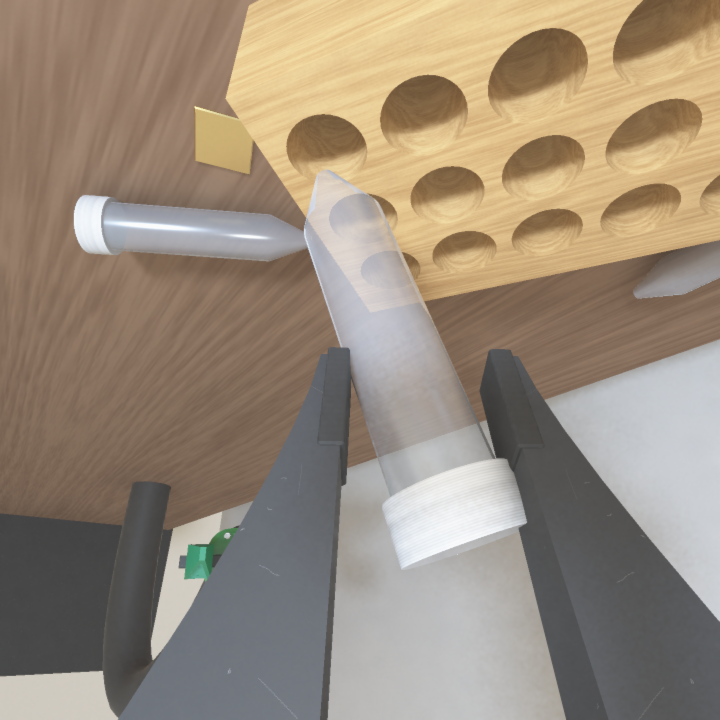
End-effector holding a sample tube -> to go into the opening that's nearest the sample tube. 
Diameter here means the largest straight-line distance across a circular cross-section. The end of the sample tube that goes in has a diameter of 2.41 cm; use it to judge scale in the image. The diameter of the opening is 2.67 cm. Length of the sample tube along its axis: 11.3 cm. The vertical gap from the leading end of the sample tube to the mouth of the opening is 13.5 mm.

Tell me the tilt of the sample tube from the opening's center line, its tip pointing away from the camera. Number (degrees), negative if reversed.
3
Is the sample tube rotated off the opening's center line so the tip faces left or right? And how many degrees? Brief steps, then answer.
Tip at [325, 177]
50 mm back along its center line: [373, 301]
If it were straight, that would be at [314, 310]
The difference has a component of 57.4 px right
At about 3.78 px/mm, that's 57.4 / 3.78 = 15.2 mm
Its tail end leans asin(15.2 / 50) = 18° that way, so its tip points left
=> 18° left
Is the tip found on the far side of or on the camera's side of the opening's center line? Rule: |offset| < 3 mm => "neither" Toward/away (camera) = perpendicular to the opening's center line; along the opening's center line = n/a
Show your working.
Tip at [325, 177], opening at [326, 152]
Gap along the axis ≈ 13.5 mm
Pushed straight in, it lands at [327, 149]
Its miss has a component of 2.9 px towards the camera
Scale that way ≈ 2.62 px/mm
Offset = 2.9 / 2.62 = 1.1 mm
=> neither
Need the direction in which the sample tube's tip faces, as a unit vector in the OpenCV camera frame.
[-0.29, -0.84, 0.46]
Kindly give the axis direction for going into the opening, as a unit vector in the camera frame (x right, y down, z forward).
[0.02, -0.88, 0.47]
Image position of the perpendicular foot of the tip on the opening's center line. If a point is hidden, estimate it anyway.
[324, 180]
